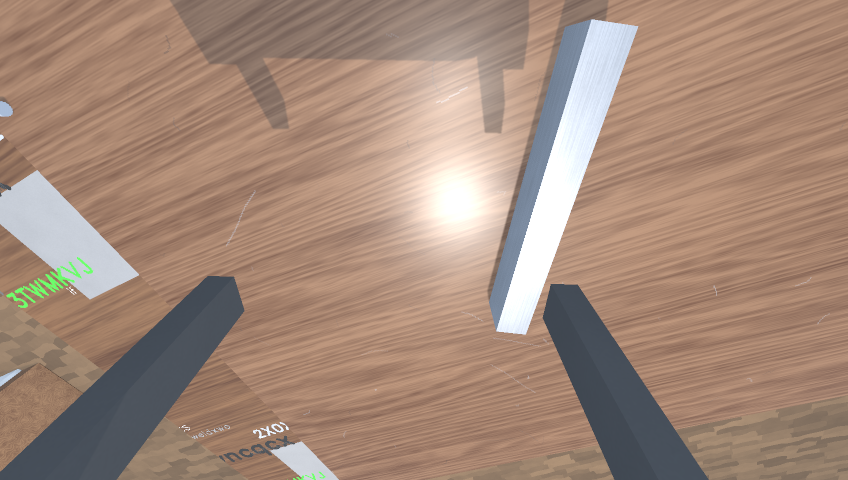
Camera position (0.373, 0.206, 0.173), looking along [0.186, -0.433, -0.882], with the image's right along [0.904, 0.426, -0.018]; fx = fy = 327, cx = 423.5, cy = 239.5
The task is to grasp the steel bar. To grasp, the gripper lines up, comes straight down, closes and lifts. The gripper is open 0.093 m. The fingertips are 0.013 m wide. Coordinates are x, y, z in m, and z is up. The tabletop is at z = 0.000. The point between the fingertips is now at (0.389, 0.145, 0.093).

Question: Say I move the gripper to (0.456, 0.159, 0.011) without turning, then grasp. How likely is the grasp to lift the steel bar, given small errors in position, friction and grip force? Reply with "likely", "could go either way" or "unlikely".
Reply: likely

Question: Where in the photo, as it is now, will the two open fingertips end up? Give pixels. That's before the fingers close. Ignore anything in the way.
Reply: (445, 225) and (616, 229)
